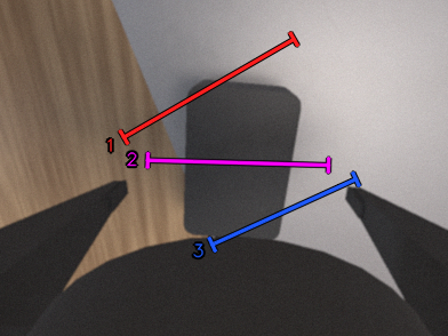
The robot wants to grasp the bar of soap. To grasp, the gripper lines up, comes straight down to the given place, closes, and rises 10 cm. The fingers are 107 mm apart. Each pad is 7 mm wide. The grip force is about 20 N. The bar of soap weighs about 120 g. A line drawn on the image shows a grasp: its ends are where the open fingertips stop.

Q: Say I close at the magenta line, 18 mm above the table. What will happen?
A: It's held firmly, and lifts cleanly.
